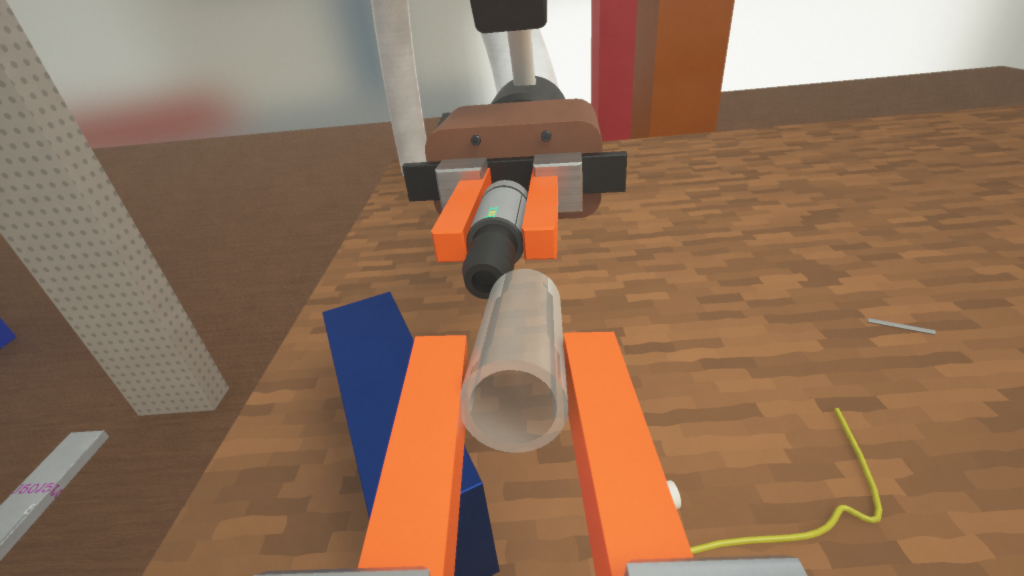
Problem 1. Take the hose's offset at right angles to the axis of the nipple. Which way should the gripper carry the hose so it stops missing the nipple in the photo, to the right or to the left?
It should carry it to the left.

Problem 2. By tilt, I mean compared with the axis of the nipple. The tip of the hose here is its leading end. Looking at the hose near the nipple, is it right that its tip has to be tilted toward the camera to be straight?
Yes

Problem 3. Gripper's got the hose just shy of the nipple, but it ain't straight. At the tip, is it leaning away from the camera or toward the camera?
Away
